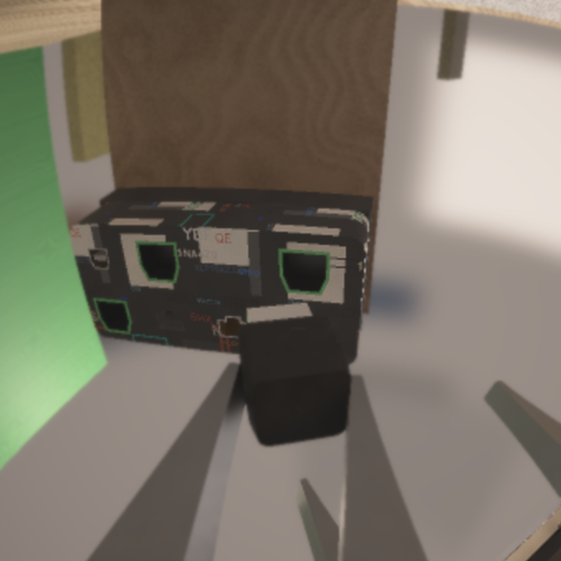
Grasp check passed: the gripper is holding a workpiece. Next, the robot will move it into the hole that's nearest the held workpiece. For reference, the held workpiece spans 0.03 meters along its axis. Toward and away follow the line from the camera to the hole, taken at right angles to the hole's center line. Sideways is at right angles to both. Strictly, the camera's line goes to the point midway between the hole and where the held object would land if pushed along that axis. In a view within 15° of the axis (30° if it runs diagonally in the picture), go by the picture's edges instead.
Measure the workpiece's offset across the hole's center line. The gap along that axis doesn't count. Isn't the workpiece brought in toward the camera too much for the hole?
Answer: Yes
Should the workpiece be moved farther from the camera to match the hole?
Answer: Yes
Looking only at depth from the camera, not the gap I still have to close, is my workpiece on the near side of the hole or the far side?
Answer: It's on the near side.
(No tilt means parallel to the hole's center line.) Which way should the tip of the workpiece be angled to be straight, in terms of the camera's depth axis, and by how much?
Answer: Toward the camera, 10°
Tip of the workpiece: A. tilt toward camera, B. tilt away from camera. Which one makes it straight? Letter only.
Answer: A
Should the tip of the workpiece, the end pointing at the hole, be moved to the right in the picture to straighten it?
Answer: Yes
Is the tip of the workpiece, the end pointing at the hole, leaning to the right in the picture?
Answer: No
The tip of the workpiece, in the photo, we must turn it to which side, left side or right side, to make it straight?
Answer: right
